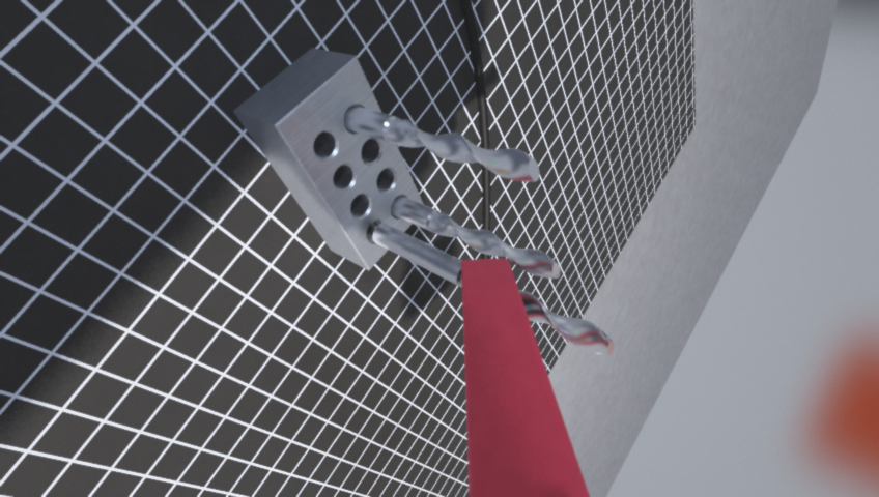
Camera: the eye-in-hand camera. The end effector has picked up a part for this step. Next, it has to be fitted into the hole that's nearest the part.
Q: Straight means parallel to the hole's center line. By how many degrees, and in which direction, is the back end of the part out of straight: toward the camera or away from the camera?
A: 2°, away from the camera
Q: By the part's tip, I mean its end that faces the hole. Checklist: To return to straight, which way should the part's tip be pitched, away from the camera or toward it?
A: The tip should be pitched 2° away from the camera.
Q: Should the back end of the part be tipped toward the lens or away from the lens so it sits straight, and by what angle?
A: Toward the lens, 2°
